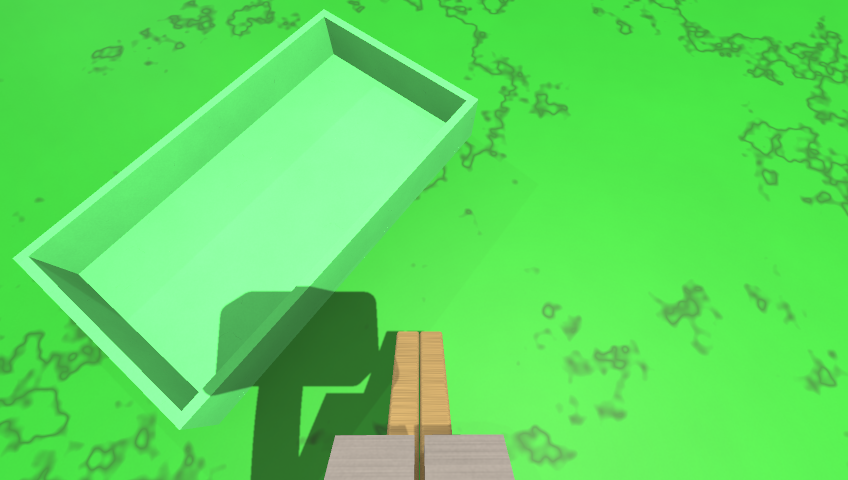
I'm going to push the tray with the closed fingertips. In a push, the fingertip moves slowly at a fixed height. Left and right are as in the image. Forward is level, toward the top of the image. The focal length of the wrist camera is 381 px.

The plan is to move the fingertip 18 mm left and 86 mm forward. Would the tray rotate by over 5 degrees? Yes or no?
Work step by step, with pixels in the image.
The push goes from (419, 345) to (379, 151).
In the image, it goes mostly up.
The center of mass is at (282, 192). Projected to the push's height, it's at (273, 178).
The push's line passes right of the center of mass.
Pushing up, right of the center of mass, turns it counterclockwise.
Answer: Yes
